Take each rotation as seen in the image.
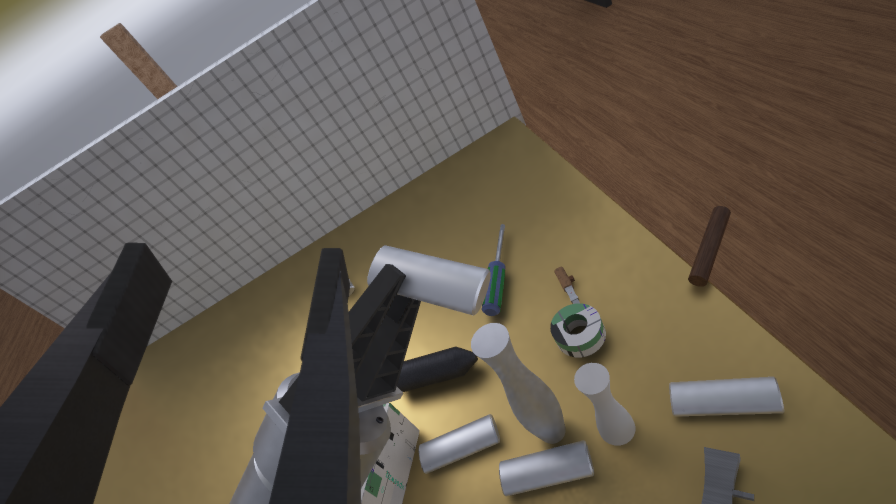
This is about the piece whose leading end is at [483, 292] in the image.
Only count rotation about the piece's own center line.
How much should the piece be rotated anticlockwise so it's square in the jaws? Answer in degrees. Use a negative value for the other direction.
23.3
